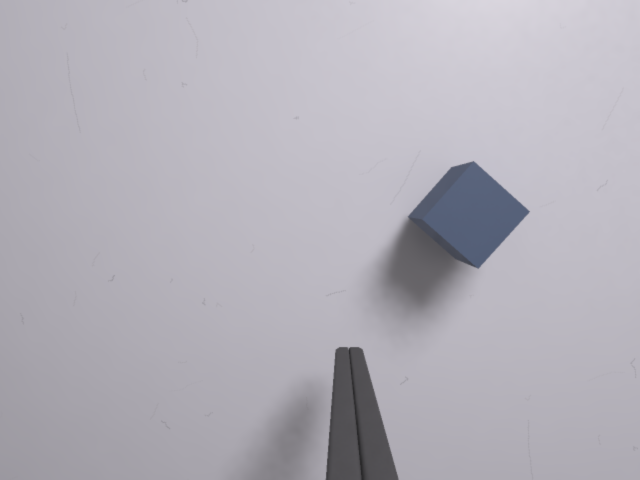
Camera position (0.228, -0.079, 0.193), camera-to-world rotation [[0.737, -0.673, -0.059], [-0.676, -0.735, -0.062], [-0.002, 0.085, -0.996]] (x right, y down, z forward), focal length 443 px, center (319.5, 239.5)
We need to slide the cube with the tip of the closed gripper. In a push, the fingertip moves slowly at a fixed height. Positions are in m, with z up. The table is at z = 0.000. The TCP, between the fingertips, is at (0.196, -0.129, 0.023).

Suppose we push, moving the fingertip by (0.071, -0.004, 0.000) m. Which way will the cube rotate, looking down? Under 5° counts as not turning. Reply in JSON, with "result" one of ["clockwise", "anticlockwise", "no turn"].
{"result": "anticlockwise"}
